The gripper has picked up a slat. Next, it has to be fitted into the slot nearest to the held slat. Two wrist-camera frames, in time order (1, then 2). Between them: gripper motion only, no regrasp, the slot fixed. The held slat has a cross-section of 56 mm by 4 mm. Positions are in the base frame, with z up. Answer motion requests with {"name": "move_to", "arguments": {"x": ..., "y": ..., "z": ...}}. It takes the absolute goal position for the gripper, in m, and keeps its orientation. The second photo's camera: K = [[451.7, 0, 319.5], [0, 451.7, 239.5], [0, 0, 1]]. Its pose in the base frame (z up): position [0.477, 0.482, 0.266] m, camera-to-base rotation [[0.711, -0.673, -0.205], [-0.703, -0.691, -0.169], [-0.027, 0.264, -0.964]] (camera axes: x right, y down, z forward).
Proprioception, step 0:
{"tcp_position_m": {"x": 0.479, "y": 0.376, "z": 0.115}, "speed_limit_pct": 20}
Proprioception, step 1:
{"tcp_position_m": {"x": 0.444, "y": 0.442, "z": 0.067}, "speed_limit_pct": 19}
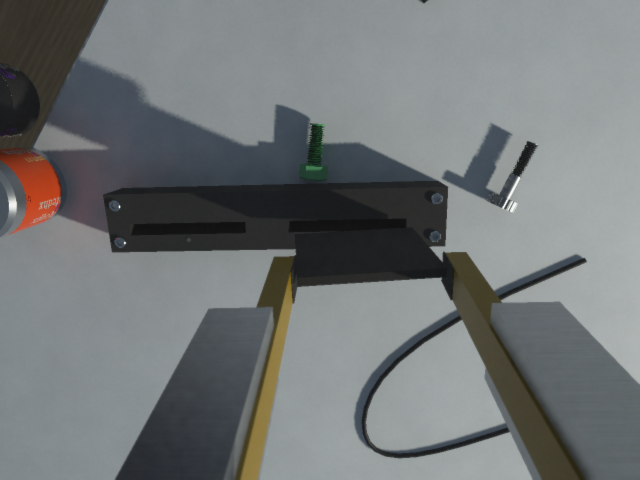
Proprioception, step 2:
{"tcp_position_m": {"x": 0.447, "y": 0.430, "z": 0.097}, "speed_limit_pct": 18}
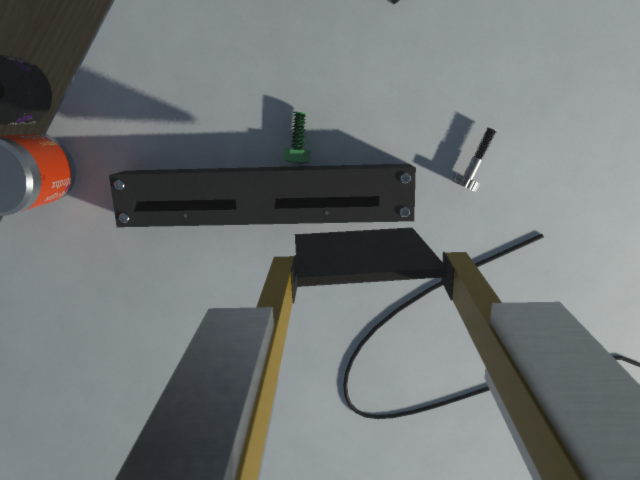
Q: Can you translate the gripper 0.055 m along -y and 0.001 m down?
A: {"name": "move_to", "arguments": {"x": 0.447, "y": 0.375, "z": 0.096}}
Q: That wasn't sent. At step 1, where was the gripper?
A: {"x": 0.444, "y": 0.442, "z": 0.067}
